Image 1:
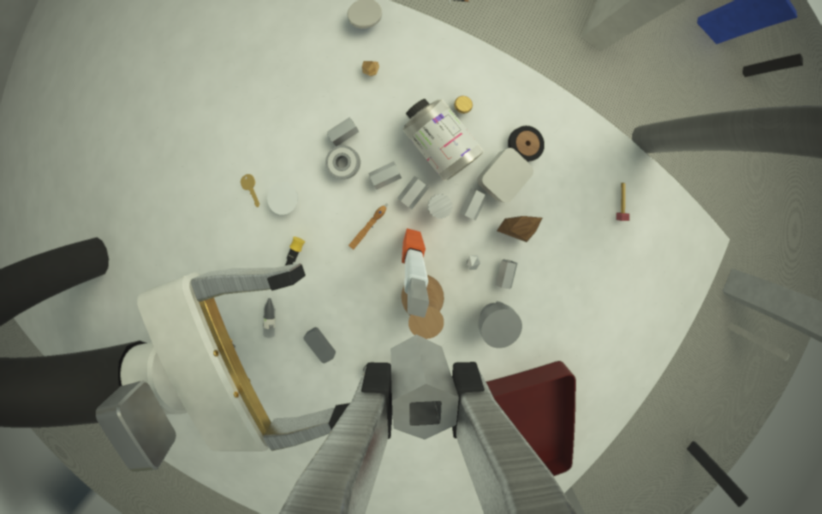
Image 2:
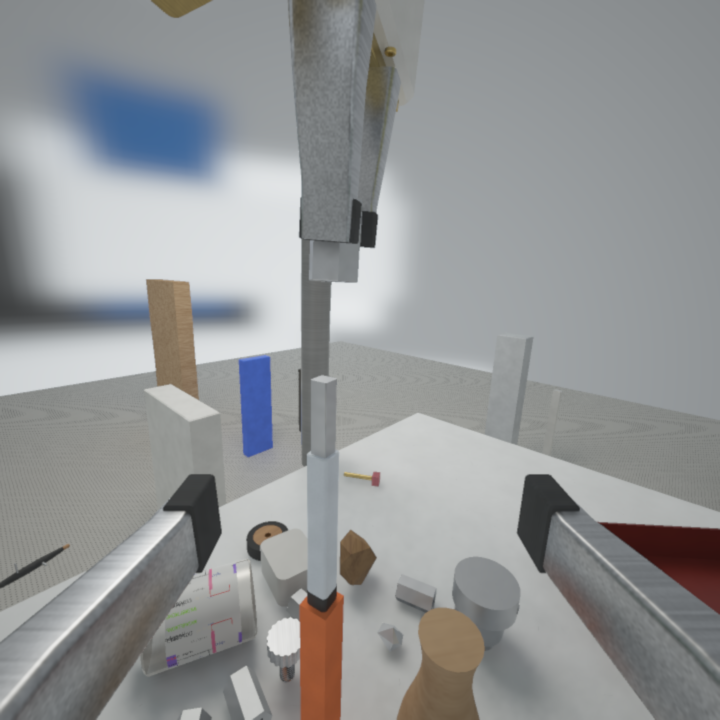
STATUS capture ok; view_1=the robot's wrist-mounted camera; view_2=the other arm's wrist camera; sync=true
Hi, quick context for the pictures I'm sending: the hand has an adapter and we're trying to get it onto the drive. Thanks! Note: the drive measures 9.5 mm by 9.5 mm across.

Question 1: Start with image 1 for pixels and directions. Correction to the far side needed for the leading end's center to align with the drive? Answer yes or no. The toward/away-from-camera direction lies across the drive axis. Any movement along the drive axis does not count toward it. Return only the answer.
no

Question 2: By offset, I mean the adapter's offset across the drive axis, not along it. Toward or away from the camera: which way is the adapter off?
Away from the camera

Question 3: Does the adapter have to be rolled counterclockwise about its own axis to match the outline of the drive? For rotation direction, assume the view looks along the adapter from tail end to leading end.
no

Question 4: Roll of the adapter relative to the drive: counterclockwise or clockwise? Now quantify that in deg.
counterclockwise, 15°

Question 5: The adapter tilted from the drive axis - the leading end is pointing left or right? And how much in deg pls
left, 3°
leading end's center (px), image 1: x=416, y=359
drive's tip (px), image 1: x=418, y=307
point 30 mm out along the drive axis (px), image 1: x=420, y=331
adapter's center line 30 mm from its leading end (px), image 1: x=424, y=405
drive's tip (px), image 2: x=323, y=379
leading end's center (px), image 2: x=332, y=281
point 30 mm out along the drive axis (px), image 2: x=324, y=317
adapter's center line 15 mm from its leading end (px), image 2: x=334, y=246
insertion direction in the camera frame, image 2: [-0.03, 0.97, 0.24]
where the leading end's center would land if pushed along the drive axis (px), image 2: x=331, y=381
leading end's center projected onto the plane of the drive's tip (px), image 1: x=413, y=316

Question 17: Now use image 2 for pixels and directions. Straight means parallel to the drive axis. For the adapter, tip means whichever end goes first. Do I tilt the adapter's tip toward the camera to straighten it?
No.

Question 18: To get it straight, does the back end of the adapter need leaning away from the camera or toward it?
Toward the camera
